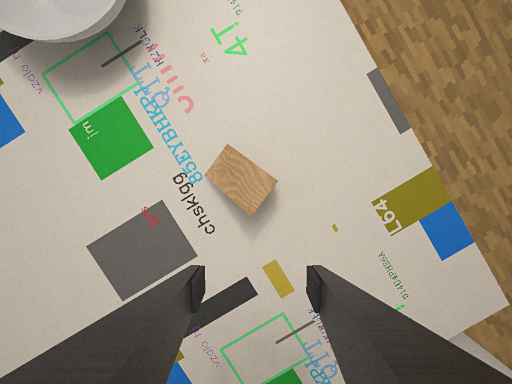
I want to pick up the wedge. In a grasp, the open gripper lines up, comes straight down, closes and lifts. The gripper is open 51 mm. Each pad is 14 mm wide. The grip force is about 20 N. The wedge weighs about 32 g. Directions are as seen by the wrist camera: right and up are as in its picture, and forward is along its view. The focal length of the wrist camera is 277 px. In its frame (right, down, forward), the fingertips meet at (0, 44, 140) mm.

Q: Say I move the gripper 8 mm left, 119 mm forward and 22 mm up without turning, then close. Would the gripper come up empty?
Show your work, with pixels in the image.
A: Open fingertips: (219, 215) and (274, 215)
Their height above the table: 24 mm
Way in: clear.
The fingers overlap it by 18 mm from their tips.
They meet a corner or a slope.
That's too steep for friction to hold.
Answer: Yes

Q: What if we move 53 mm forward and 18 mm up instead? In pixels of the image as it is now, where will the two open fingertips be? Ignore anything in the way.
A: (219, 229) and (292, 229)

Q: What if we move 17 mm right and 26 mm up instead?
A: (239, 226) and (339, 226)

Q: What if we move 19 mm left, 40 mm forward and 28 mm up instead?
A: (187, 215) and (265, 215)
